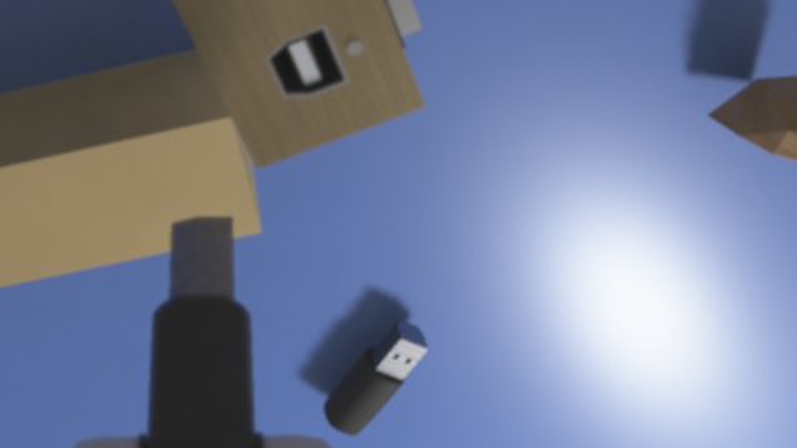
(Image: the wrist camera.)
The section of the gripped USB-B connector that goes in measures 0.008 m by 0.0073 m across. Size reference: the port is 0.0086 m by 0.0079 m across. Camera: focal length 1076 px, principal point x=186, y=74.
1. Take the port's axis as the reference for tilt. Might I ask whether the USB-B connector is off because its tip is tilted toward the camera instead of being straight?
Yes
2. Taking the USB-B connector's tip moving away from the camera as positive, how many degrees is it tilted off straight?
-13°
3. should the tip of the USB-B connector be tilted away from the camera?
yes
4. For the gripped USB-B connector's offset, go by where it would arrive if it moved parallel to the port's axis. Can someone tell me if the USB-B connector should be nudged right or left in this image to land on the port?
It should be nudged right.
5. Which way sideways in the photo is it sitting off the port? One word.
left
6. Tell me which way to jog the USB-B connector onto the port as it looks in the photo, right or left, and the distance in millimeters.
Right, 15.9 millimeters
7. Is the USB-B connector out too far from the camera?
Yes
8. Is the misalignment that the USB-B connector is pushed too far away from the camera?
Yes
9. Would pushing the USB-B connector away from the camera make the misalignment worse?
Yes
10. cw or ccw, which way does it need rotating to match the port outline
ccw
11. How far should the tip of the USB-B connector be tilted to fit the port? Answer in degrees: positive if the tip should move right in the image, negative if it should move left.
-4°
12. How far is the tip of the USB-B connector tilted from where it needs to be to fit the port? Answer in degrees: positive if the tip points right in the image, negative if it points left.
+4°
